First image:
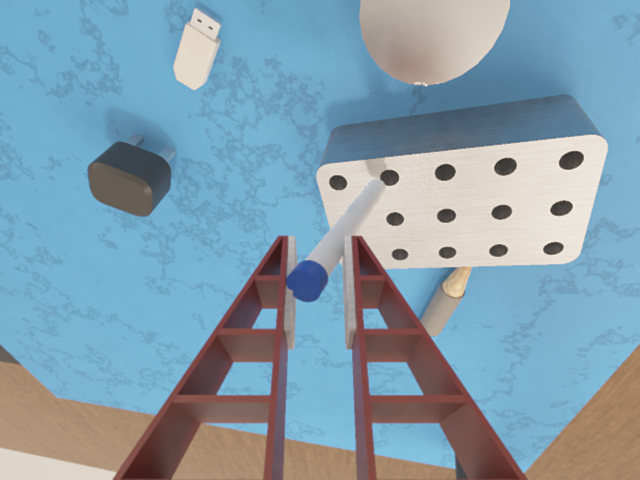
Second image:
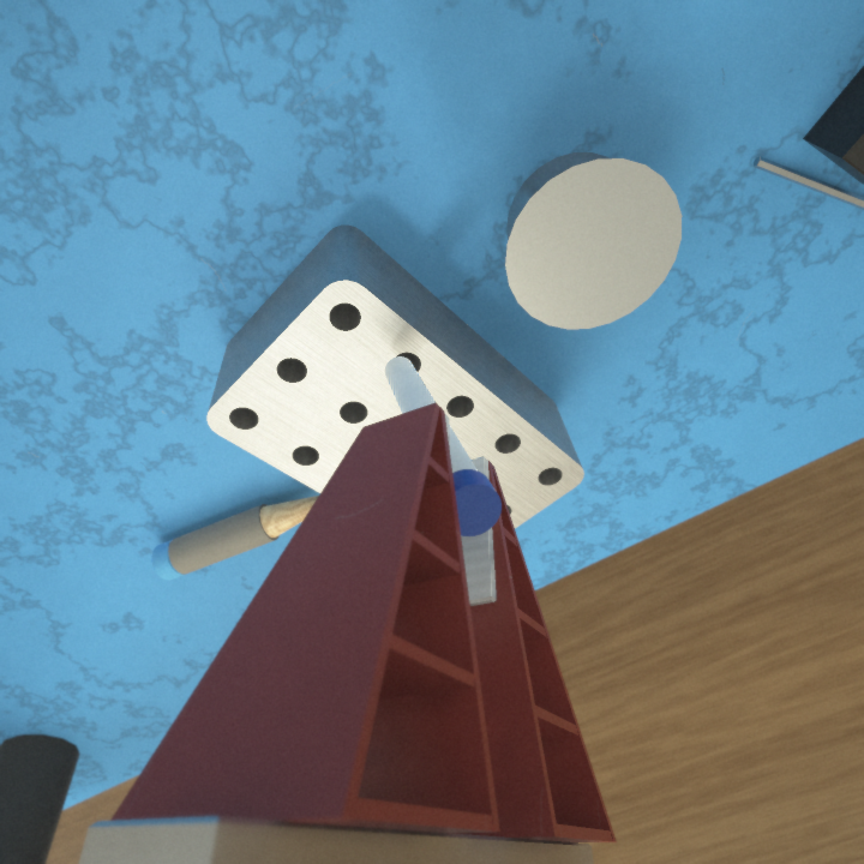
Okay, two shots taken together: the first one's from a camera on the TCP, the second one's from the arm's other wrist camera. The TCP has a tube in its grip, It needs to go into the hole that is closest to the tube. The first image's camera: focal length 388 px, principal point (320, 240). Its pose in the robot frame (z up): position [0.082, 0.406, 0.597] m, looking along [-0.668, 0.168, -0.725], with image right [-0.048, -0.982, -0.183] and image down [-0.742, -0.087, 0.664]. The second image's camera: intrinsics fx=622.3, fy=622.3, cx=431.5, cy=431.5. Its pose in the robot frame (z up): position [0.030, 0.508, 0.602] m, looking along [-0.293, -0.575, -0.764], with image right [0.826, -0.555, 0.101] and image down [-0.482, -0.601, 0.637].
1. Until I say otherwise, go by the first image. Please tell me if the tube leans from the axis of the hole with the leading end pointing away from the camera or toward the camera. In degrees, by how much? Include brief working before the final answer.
Leading end at (377, 187)
50 mm back along its center line: (345, 230)
If it were straight, that would be at (367, 259)
The difference has a component of 22.6 px toward the camera
At about 1.89 px/mm, that's 22.6 / 1.89 = 12.0 mm
Its back end leans asin(12.0 / 50) = 14° that way, so its leading end points away from the camera
Answer: Away, 14 deg
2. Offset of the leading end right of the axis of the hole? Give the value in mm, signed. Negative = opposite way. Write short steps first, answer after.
Leading end at (377, 187), hole at (389, 177)
Gap along the axis ≈ 9.4 mm
Pushed straight in, it lands at (378, 177)
Its miss has a component of 10.9 px left
Scale that way ≈ 2.0 px/mm
Offset = 10.9 / 2.0 = 5.4 mm
Answer: -5.4
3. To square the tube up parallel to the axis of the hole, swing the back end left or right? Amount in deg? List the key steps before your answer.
Leading end at (377, 187)
50 mm back along its center line: (345, 230)
If it were straight, that would be at (367, 259)
The difference has a component of 24.3 px left
At about 2.59 px/mm, that's 24.3 / 2.59 = 9.4 mm
Its back end leans asin(9.4 / 50) = 11° that way, so its leading end points right
Answer: Right, 11 deg
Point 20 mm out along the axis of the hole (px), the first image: (387, 201)
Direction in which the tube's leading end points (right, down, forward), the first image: [0.36, -0.43, 0.82]
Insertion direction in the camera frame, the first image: [0.18, -0.66, 0.72]
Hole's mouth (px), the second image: (406, 364)
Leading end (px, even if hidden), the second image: (398, 369)
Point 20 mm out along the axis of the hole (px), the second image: (411, 400)
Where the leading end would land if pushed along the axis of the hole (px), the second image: (397, 353)
